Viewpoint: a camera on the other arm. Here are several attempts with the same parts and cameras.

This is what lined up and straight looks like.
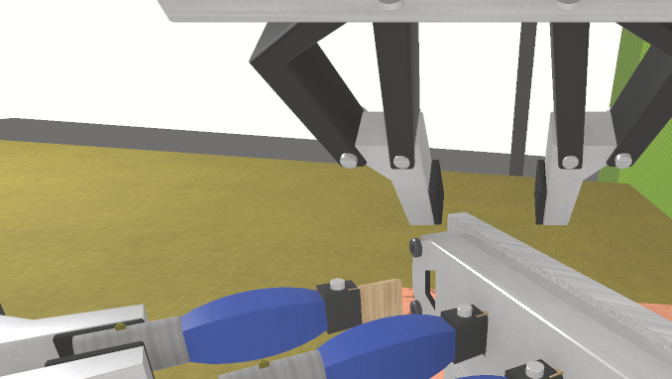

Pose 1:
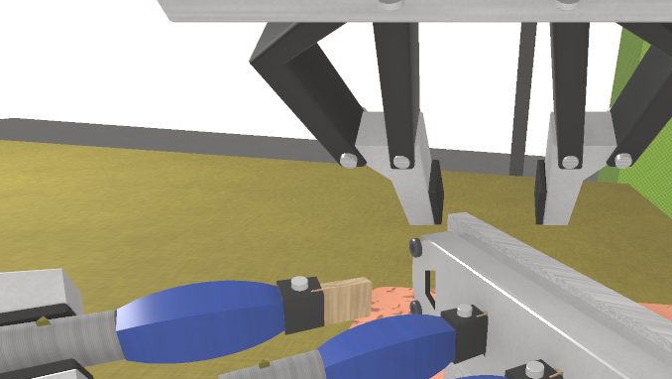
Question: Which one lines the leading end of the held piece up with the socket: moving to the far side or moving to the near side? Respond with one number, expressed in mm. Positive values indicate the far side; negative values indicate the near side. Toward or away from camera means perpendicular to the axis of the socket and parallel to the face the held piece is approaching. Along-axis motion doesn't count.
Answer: 6.1
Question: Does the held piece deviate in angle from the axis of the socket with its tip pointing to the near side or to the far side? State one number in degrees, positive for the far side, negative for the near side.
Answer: -1

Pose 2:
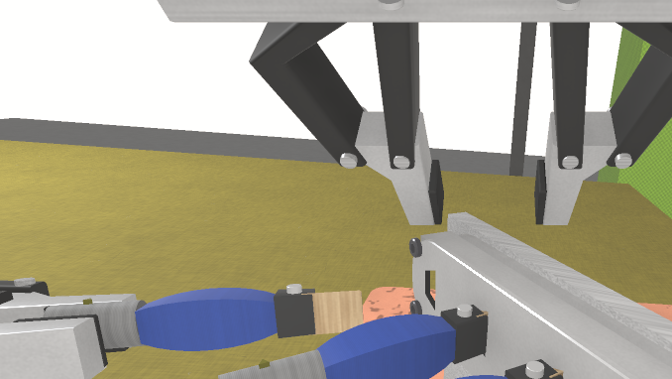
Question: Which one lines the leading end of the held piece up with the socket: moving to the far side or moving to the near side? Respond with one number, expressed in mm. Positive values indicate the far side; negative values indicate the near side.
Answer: -0.9
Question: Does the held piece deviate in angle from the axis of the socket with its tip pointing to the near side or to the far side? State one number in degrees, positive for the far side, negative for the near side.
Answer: -17

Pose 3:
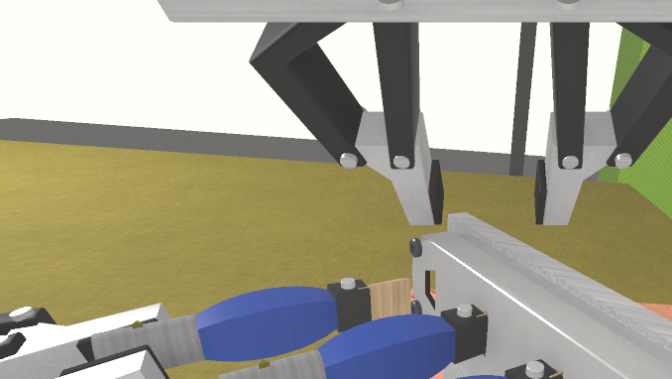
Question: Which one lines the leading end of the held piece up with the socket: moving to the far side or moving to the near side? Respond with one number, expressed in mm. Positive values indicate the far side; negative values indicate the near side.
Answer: -0.3
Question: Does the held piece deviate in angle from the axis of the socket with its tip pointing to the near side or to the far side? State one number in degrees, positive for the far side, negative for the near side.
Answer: 0

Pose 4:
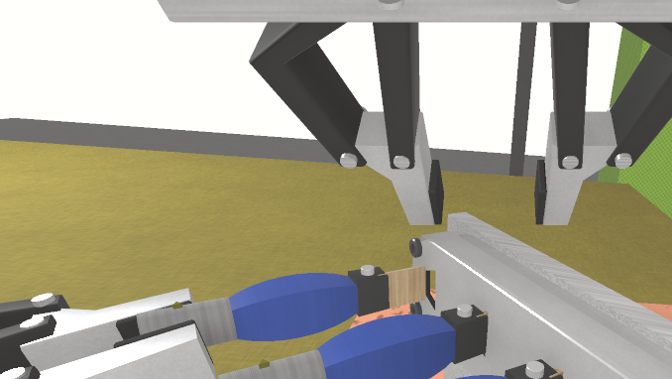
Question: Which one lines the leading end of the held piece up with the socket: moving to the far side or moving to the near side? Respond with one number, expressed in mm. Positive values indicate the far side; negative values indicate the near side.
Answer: -5.5
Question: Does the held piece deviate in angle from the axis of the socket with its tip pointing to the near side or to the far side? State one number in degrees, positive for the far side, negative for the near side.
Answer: 0

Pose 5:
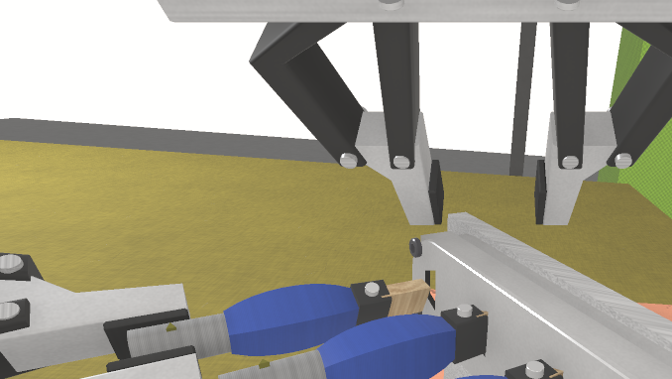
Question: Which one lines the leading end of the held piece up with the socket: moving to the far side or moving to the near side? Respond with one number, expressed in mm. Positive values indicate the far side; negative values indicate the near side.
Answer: -1.6
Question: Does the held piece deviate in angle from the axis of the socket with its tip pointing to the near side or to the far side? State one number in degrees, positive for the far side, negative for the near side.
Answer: 0

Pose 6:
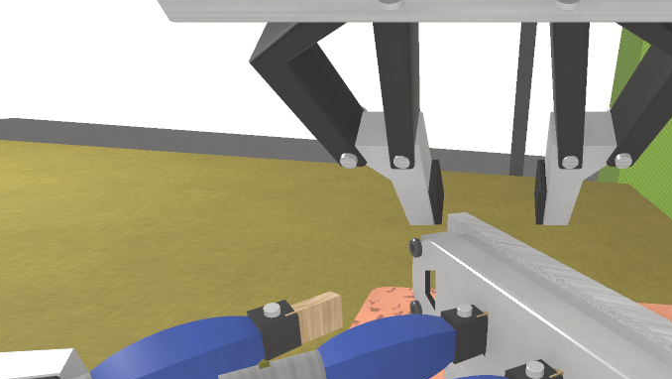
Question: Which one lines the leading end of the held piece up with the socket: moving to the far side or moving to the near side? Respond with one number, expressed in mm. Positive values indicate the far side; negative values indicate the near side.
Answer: -4.2
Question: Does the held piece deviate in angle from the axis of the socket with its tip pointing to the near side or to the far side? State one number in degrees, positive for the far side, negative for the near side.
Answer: 8

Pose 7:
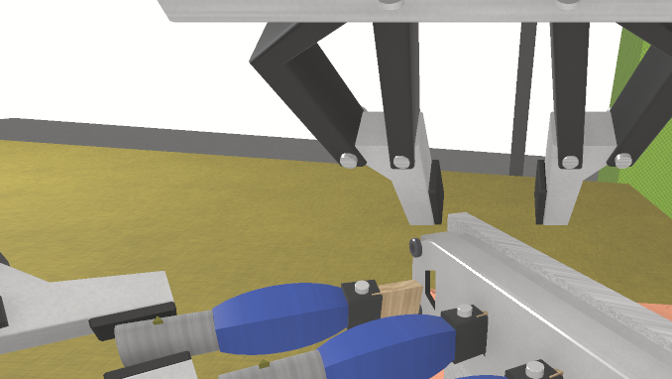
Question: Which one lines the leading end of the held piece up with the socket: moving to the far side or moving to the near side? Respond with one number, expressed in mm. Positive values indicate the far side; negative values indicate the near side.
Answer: -1.0
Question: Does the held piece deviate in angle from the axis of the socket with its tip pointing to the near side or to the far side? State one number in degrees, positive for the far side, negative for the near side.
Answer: -3
